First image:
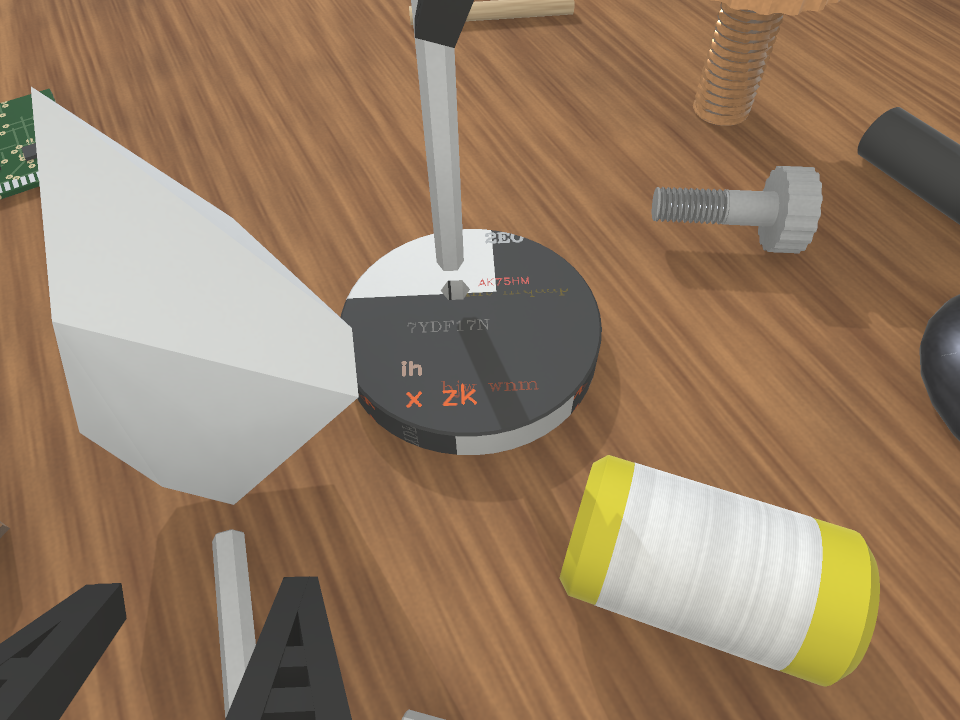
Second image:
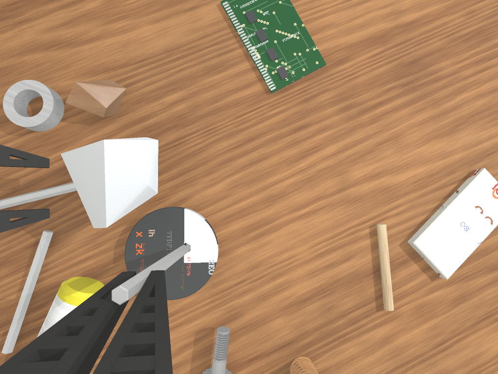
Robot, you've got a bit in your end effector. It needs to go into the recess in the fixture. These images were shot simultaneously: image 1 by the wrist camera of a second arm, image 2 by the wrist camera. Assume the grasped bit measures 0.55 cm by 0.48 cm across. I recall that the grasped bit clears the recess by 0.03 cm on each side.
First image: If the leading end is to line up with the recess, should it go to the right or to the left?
right

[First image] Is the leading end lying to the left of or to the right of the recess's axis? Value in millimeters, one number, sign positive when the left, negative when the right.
+1

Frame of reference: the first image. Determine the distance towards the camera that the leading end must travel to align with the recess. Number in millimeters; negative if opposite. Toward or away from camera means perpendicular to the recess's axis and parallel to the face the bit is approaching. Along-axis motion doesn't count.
0

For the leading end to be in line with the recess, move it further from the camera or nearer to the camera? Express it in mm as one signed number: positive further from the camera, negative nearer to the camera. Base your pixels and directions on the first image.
0

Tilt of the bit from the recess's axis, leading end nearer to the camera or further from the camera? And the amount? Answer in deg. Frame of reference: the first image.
further, 4°

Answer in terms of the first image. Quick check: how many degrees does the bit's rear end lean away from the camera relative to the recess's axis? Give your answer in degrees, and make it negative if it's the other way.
-4
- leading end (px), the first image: (450, 262)
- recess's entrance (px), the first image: (455, 289)
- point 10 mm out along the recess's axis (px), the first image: (453, 256)
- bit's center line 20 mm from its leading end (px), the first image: (445, 190)
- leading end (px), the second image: (184, 249)
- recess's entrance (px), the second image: (185, 248)
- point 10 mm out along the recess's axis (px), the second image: (182, 251)
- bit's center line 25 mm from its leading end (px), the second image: (169, 259)
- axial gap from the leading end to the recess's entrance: 8 mm
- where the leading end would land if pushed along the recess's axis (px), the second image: (186, 246)
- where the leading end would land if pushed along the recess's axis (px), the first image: (452, 288)
